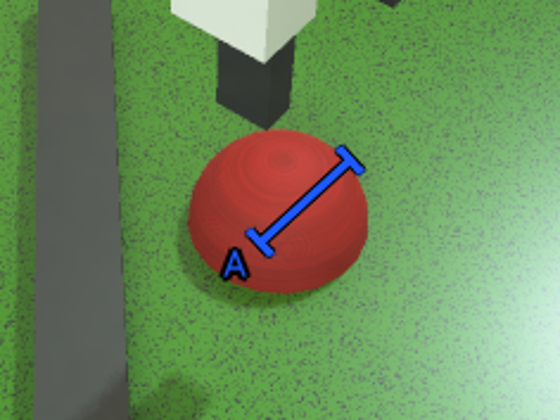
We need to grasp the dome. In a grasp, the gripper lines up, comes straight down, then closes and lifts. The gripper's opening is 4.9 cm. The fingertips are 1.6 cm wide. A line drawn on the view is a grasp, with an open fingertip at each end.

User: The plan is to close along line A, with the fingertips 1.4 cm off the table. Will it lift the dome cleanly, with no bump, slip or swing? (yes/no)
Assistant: no
